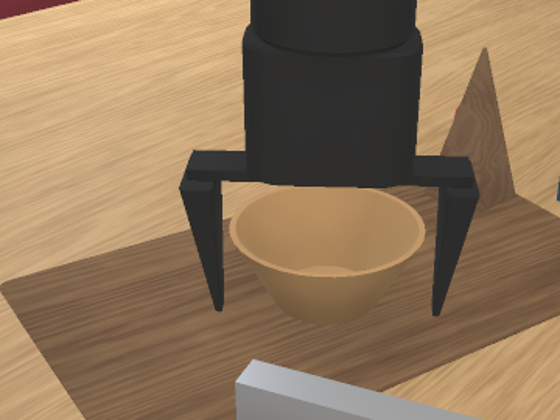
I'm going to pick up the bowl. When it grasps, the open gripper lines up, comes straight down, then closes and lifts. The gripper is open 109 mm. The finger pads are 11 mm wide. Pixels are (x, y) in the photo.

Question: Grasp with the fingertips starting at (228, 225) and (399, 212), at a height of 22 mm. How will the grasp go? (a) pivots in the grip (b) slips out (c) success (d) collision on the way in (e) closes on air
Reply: b
